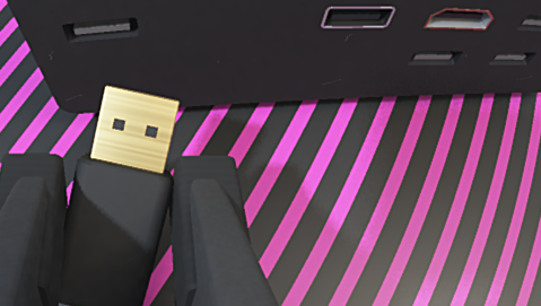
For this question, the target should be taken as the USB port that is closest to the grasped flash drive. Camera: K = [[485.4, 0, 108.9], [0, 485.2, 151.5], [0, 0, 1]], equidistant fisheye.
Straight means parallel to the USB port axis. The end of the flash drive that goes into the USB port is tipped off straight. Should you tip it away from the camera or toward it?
away
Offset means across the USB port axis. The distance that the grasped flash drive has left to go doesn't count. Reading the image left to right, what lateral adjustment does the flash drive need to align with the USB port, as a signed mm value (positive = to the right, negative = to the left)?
-6.8 mm
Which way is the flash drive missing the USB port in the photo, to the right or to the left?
It's missing it to the right.
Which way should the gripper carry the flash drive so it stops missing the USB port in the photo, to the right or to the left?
It should carry it to the left.
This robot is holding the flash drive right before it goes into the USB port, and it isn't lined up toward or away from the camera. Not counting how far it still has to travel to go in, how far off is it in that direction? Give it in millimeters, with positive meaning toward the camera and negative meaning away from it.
-1.9 mm
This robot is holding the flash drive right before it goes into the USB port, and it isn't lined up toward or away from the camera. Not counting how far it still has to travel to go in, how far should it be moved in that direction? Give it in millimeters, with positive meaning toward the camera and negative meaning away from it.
+1.9 mm
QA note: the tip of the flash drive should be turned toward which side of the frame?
Left
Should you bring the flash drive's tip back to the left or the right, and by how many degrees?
The left, 13°
